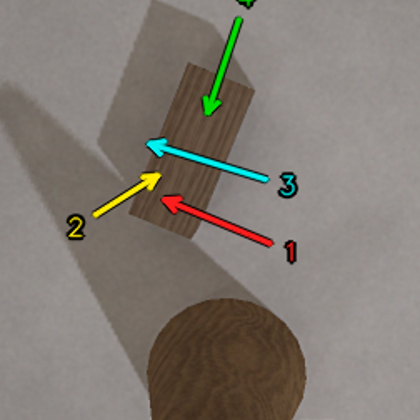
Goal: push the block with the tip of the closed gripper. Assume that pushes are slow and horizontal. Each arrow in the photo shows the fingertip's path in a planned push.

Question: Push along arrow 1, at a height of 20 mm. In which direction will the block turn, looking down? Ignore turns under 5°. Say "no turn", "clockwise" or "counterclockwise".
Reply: clockwise
